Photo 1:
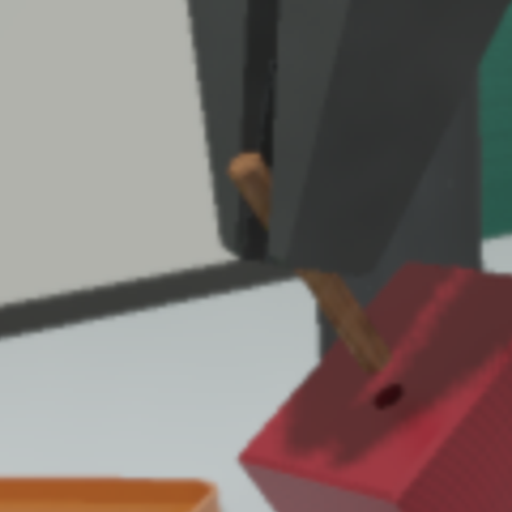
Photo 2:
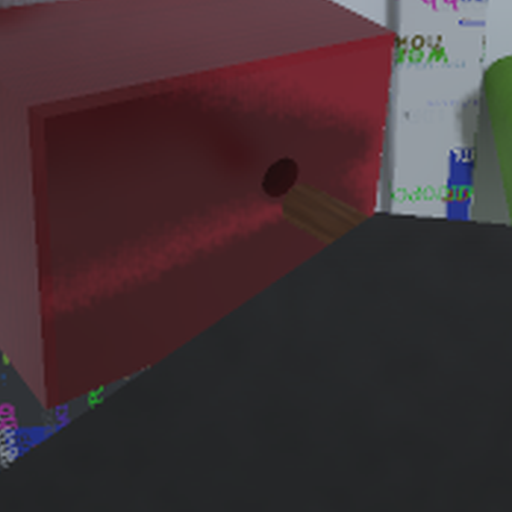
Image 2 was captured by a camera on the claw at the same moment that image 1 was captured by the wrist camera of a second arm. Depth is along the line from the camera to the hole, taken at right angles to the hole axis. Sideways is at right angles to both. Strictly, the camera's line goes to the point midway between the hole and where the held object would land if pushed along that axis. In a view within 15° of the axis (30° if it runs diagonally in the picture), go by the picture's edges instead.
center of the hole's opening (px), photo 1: (388, 396)
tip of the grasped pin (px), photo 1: (378, 363)
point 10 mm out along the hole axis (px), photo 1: (360, 352)
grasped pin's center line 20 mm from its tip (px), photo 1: (321, 279)
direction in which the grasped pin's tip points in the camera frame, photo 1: [0.46, 0.69, 0.56]
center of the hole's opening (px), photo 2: (280, 177)
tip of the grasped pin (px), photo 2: (295, 201)
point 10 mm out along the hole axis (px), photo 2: (327, 211)
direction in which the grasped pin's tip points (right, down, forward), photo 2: [-0.74, -0.30, 0.60]
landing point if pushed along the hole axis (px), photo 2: (269, 181)
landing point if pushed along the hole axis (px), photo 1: (395, 388)
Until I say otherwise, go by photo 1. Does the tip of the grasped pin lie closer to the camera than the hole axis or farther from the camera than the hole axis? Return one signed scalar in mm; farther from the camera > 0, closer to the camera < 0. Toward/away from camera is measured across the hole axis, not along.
0.9
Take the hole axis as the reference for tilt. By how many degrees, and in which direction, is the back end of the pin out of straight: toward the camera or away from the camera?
5°, toward the camera
